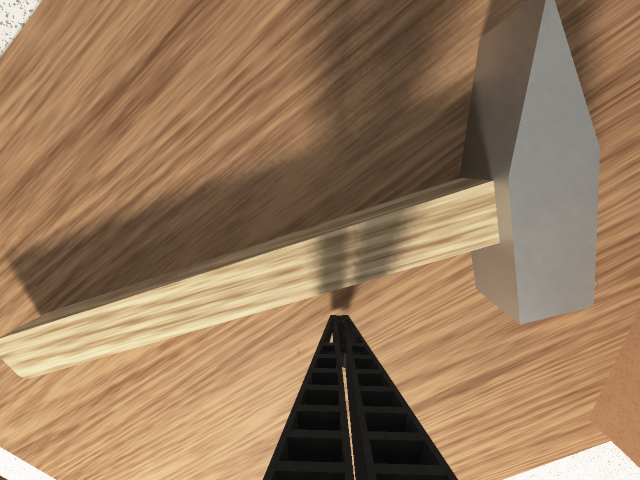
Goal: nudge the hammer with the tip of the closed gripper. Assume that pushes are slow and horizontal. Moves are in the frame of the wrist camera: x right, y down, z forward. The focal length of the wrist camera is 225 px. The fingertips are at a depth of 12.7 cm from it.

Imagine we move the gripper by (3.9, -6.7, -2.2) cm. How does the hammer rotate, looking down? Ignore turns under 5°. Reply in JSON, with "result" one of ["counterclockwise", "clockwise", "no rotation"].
{"result": "clockwise"}

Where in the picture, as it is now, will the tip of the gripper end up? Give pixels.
(428, 195)

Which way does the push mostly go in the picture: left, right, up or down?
up
